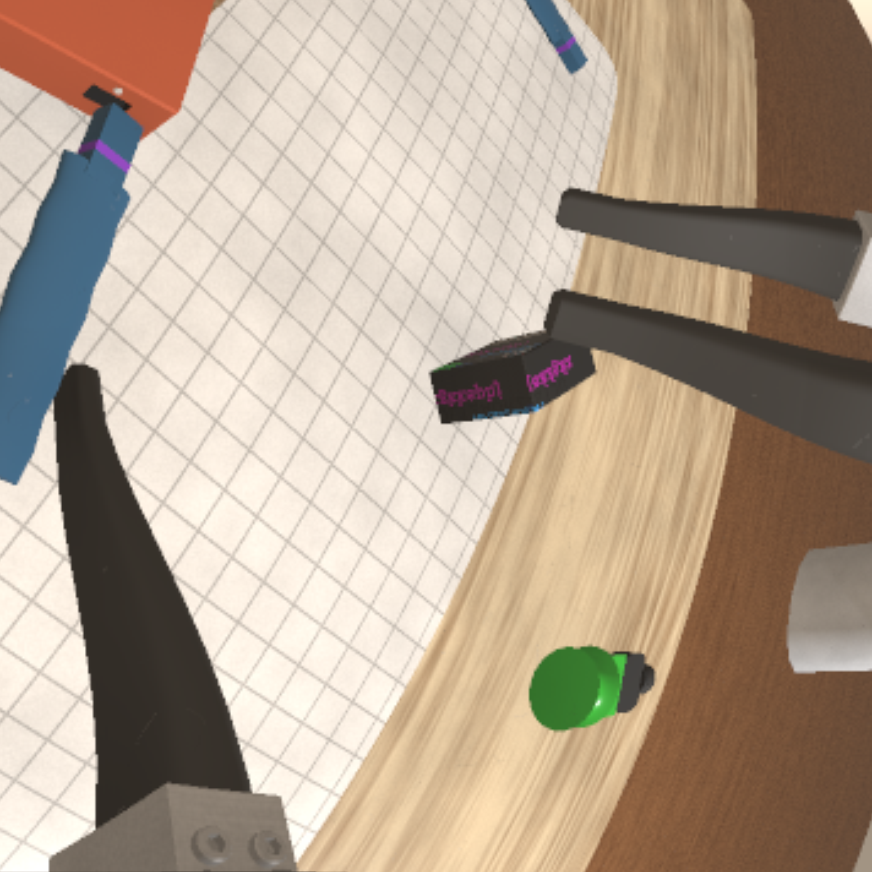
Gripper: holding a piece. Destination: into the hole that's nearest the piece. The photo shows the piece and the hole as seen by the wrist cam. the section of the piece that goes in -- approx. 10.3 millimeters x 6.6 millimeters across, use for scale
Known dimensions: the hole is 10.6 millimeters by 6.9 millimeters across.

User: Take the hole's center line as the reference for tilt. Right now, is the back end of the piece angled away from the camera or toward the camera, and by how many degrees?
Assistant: Toward the camera, 2 degrees
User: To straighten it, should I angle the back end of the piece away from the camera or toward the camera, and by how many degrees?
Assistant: Away from the camera, 2 degrees
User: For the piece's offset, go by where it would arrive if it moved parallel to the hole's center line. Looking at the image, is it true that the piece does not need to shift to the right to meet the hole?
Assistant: Yes
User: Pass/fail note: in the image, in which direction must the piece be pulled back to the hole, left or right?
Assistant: Left
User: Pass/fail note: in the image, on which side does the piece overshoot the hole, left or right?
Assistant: Right
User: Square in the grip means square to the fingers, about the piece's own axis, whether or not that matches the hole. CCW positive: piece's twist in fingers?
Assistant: -16°
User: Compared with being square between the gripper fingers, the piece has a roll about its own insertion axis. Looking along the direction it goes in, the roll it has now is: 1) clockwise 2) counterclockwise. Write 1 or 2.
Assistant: 1
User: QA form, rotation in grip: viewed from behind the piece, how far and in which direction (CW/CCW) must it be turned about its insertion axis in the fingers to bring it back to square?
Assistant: 16° CCW
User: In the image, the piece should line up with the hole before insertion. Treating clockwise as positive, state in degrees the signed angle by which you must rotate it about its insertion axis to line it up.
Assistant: -16°
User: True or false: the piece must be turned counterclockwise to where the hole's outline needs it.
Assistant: True
